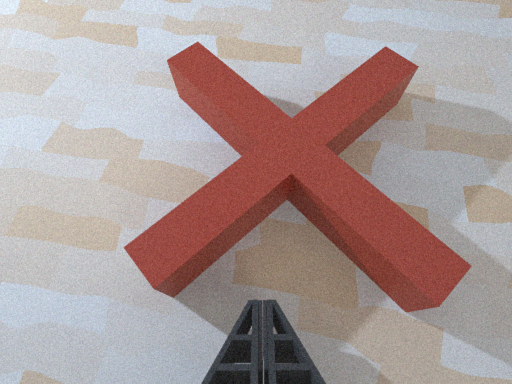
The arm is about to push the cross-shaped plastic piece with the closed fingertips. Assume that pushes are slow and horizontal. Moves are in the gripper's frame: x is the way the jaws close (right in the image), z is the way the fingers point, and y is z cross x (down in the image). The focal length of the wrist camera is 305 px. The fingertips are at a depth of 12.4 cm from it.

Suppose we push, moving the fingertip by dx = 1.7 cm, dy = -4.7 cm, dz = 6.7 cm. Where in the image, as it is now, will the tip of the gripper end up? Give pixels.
[293, 142]

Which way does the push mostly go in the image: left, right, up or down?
up

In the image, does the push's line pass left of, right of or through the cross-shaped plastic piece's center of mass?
Through it

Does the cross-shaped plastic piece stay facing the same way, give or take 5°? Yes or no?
Yes

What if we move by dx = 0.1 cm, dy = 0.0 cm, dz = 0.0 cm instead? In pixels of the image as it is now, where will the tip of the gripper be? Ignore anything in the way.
[264, 309]

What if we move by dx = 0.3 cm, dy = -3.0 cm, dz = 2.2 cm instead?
[269, 217]
